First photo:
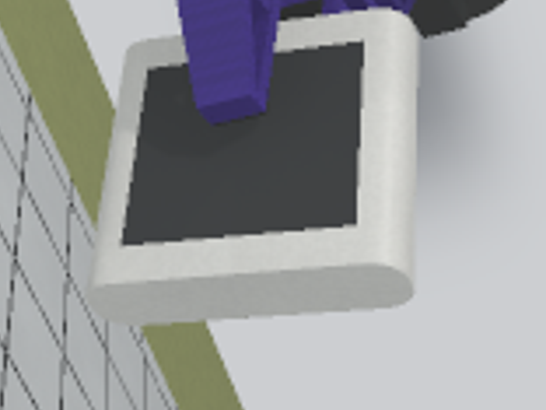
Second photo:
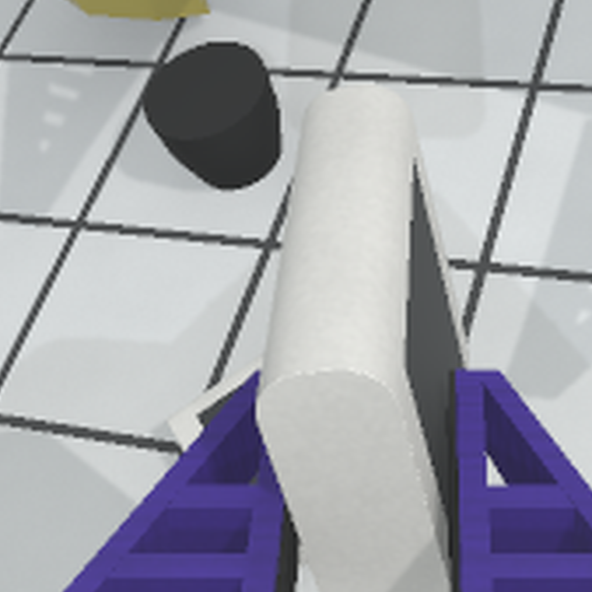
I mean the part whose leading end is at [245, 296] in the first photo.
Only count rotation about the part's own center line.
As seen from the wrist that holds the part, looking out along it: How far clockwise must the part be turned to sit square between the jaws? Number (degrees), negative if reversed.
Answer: 11
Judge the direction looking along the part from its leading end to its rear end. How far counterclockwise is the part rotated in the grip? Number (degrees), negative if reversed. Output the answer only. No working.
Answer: -11
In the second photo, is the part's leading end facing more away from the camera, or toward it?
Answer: away
